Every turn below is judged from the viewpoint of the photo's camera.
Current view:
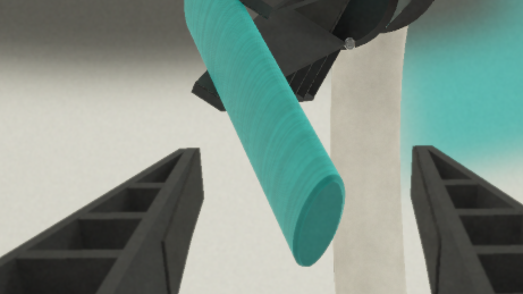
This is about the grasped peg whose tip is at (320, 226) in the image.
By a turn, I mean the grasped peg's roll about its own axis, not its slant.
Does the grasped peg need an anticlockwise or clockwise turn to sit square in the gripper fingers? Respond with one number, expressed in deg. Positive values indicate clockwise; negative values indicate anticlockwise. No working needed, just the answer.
16
